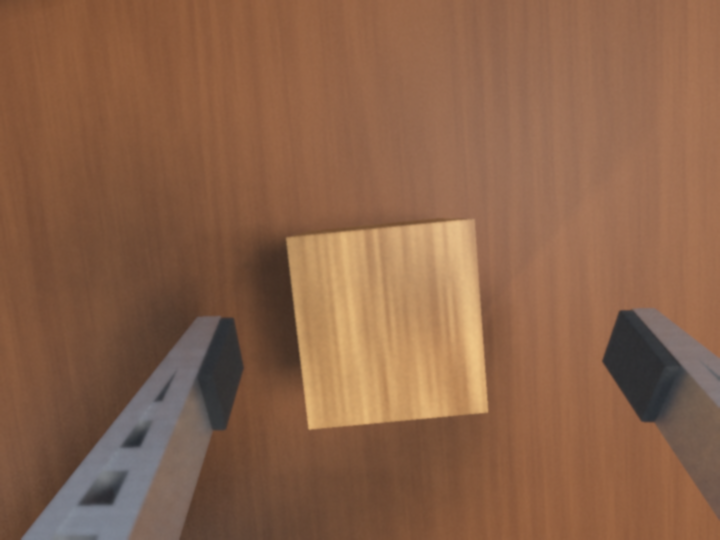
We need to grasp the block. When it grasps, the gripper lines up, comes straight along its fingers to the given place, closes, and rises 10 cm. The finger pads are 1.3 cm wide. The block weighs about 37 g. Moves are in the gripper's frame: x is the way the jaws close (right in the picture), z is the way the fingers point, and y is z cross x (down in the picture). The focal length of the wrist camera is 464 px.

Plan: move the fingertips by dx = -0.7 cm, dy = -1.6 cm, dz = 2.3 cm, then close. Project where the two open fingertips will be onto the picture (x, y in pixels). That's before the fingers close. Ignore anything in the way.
(219, 216) and (545, 210)

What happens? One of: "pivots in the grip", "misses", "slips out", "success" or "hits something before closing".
success

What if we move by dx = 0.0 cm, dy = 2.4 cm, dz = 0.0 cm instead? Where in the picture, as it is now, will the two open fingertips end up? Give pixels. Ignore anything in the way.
(256, 427) and (579, 421)

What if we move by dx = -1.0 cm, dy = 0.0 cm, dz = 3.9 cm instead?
(232, 246) and (501, 241)

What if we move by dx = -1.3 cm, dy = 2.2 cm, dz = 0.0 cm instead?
(196, 421) and (522, 415)

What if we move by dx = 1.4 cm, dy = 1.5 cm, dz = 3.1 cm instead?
(323, 308) and (591, 303)

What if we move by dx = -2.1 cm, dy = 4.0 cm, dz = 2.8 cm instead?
(210, 387) and (456, 382)

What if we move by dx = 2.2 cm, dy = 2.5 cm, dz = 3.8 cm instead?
(355, 320) and (600, 315)
